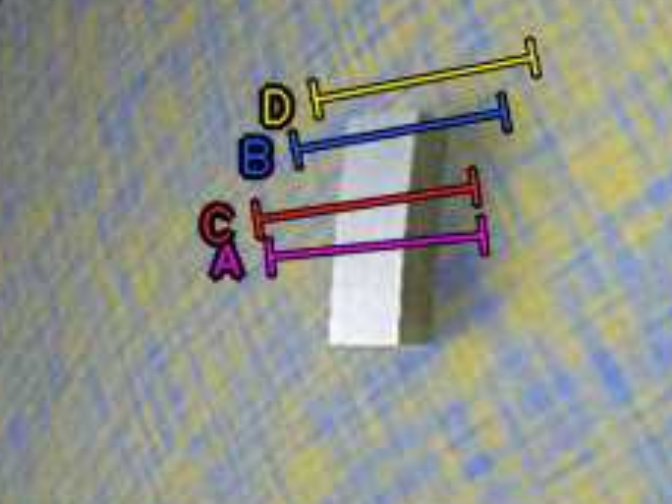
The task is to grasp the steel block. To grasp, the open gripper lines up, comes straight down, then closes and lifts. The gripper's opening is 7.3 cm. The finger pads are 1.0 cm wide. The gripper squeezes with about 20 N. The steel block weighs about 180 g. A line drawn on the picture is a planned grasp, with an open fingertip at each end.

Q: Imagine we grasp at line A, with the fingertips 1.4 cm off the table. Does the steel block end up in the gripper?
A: Yes.
